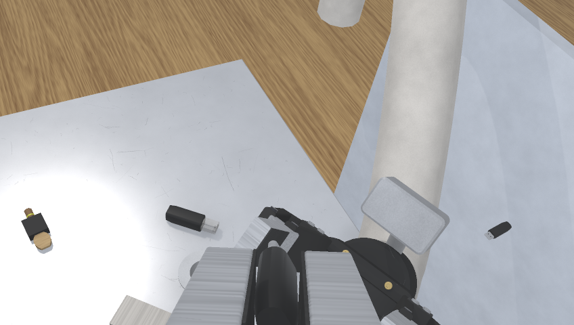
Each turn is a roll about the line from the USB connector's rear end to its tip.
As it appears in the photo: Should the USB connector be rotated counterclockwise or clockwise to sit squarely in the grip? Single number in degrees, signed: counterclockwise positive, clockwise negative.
-30
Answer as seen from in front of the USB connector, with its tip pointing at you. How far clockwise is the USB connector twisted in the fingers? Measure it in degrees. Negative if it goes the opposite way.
30
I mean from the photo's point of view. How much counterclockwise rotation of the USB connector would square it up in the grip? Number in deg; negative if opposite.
-30
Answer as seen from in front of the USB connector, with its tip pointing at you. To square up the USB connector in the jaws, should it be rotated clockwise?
No
